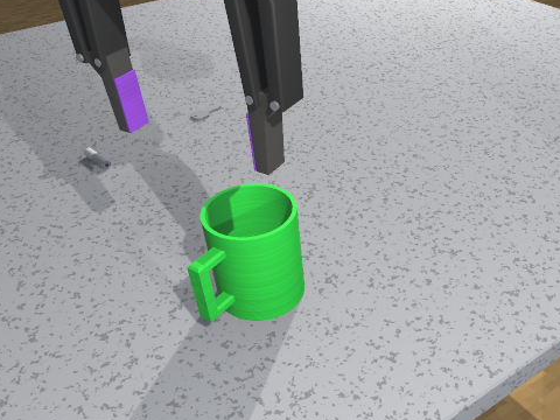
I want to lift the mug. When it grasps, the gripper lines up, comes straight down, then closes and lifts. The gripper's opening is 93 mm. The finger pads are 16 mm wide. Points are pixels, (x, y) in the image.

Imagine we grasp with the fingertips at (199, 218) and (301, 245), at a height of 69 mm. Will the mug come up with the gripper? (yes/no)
yes
